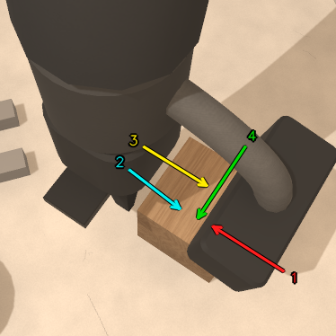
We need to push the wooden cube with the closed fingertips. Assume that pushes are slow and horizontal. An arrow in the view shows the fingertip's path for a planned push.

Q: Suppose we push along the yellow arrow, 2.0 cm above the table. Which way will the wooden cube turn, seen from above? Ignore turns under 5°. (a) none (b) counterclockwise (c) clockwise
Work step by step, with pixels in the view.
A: The push goes from (144, 147) to (206, 185).
In the view, it goes mostly right.
The center of mass is at (199, 212). Projected to the push's height, it's at (198, 216).
The push's line passes above the center of mass.
Pushing right, above the center of mass, turns it clockwise.
Answer: c
